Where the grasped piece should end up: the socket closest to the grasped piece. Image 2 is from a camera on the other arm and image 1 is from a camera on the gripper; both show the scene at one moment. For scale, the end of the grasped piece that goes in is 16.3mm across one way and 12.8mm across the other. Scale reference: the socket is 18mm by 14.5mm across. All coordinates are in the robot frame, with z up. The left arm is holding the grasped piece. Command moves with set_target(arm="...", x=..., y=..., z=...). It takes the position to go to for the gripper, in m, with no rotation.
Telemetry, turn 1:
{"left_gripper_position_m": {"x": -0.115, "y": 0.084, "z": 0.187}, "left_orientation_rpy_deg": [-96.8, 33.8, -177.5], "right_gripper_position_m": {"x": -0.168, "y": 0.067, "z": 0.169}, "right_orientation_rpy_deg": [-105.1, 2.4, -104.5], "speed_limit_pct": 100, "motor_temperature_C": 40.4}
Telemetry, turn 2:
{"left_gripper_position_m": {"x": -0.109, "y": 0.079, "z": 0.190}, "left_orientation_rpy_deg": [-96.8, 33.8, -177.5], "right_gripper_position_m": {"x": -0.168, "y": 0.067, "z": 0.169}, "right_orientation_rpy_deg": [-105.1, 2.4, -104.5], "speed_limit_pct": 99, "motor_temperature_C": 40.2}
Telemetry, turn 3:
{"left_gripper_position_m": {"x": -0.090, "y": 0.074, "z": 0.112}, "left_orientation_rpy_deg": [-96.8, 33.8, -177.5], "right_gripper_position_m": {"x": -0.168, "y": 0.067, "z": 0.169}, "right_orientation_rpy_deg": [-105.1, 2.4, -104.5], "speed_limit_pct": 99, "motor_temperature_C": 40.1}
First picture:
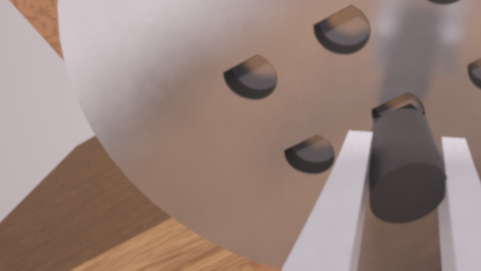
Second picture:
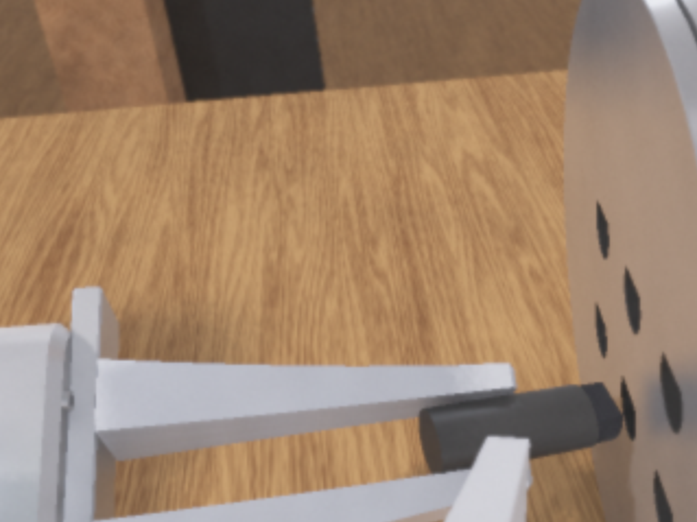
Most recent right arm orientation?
[-105.1, 2.4, -104.5]
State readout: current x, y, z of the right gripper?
{"x": -0.168, "y": 0.067, "z": 0.169}
